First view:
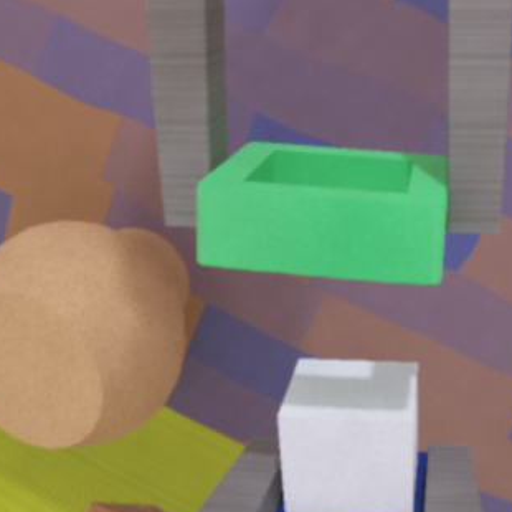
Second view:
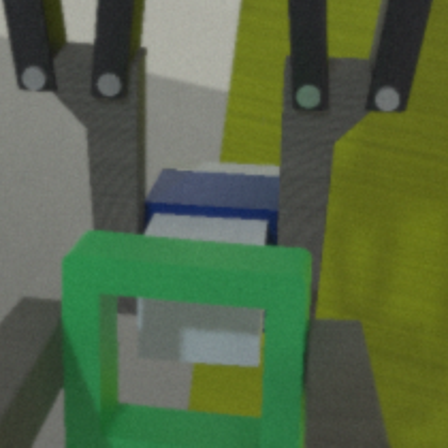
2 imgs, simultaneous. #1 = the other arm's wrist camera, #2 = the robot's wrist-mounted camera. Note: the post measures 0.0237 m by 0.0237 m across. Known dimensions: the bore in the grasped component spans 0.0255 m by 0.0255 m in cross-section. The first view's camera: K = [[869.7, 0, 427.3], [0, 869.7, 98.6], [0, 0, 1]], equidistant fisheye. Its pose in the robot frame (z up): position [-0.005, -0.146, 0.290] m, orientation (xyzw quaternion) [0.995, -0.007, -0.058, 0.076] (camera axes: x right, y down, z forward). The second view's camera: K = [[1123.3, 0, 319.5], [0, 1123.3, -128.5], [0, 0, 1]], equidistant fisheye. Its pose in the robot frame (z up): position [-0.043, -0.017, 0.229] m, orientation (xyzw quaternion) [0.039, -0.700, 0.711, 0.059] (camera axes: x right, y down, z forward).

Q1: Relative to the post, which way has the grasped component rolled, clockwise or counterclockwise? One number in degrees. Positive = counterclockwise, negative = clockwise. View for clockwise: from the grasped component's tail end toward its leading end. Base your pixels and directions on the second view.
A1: 0

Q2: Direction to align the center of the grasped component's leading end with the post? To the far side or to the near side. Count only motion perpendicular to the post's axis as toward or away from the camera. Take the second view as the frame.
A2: Far side

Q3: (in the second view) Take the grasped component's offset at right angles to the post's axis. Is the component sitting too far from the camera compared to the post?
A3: No

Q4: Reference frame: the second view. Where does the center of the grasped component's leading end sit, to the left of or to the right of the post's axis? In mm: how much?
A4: Right, 1 mm

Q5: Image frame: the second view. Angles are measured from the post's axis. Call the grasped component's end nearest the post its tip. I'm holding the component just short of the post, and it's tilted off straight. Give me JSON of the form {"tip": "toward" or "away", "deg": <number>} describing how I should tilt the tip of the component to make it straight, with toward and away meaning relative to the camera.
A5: {"tip": "away", "deg": 2}

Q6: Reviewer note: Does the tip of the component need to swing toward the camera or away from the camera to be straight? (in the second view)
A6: The tip needs to swing 2° away from the camera.

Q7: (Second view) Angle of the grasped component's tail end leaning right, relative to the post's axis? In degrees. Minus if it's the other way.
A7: -3
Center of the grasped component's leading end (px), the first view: (331, 241)
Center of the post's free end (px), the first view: (351, 388)
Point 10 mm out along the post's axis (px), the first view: (350, 340)
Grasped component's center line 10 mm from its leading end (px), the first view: (334, 184)
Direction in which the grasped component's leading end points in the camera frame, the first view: [-0.07, 0.99, 0.13]
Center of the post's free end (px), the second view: (198, 307)
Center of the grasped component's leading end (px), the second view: (193, 344)
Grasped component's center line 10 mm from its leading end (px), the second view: (182, 369)
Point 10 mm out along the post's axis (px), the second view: (193, 326)
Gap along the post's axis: 31 mm
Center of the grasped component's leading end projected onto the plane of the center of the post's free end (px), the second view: (210, 281)
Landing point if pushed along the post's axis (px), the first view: (336, 401)

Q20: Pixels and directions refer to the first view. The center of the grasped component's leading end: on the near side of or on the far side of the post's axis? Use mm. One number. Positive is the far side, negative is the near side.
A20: -5

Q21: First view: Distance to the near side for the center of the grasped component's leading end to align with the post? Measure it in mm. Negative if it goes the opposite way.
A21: -5
